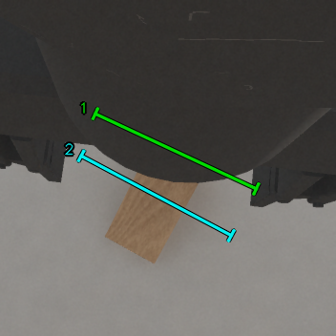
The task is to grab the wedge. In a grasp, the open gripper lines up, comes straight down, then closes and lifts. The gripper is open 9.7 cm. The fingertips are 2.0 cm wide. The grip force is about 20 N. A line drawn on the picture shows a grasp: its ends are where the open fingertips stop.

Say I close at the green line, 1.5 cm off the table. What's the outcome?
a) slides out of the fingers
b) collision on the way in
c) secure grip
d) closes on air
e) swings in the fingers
c
